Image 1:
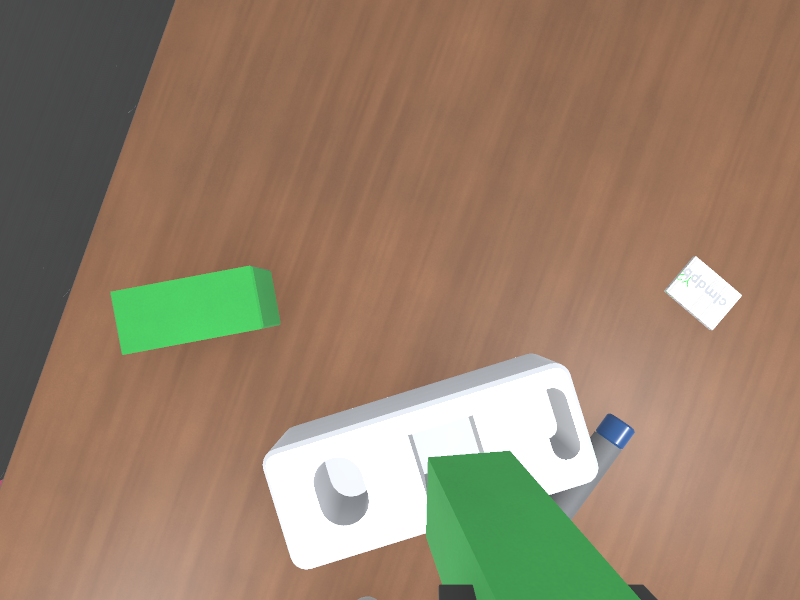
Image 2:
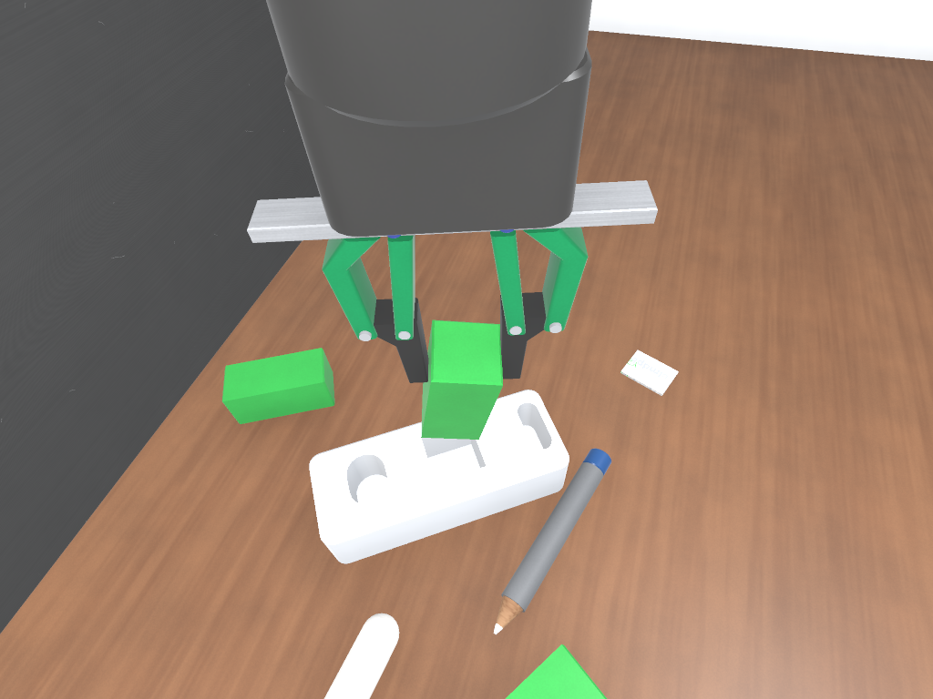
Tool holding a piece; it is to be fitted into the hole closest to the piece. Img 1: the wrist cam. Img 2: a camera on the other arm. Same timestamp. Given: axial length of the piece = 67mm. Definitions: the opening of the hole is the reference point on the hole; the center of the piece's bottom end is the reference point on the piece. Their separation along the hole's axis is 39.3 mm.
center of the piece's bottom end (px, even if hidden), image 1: [467, 492]
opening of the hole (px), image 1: [450, 457]
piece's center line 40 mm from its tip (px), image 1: [518, 583]
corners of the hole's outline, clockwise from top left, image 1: [407, 435], [472, 415], [492, 480], [428, 500]
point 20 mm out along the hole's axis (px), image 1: [456, 476]
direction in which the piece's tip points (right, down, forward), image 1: [-0.18, -0.14, 0.97]
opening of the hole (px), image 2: [452, 451]
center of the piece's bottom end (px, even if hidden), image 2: [450, 412]
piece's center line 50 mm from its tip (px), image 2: [462, 368]
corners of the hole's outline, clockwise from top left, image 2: [421, 437], [469, 422], [486, 466], [435, 482]
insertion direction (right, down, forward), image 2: [0.05, 0.61, 0.79]
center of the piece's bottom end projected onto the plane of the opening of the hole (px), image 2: [455, 447]
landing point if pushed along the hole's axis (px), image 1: [453, 451]
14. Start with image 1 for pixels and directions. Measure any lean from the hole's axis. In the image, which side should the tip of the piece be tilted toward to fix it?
Right
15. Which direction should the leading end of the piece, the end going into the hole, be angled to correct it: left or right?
right
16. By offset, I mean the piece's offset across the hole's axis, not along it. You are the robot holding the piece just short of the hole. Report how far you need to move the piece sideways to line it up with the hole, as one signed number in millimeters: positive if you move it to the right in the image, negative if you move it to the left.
-2.0 mm
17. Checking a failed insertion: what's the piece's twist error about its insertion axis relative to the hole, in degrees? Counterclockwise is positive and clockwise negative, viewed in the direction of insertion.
-17°
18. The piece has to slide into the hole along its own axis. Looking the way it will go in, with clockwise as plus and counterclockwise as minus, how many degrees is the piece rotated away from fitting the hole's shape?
+17°
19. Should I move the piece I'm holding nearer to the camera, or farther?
I should move it farther.
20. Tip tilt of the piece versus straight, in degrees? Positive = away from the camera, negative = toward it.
-11°
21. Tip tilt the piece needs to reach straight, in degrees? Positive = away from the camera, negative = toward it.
+11°
